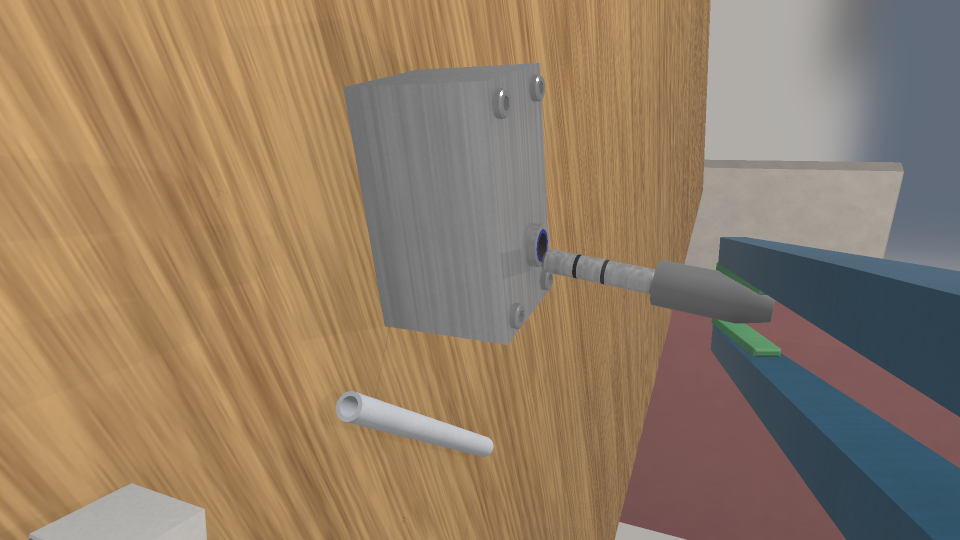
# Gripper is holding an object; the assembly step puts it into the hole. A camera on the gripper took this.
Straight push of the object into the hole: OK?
No. Swing the object's tail end 6° toward the top of the picture and 3° further from the camera, pivoting on its tip. Shift the object 3.7 mm toward the top of the picture and 2.2 mm nearer to the camera. Then guide it straight in.
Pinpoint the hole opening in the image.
(542, 245)
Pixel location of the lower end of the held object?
(545, 259)
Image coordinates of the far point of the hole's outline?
(546, 245)
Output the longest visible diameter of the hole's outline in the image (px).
25
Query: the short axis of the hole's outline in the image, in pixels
8
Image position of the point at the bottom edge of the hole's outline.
(541, 258)
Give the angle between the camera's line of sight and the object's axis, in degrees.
69
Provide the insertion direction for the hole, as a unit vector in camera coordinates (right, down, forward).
[-0.91, -0.09, 0.41]
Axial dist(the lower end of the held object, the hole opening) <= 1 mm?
yes
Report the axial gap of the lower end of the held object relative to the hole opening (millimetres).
0.4
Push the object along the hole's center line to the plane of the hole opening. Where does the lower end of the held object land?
(543, 259)
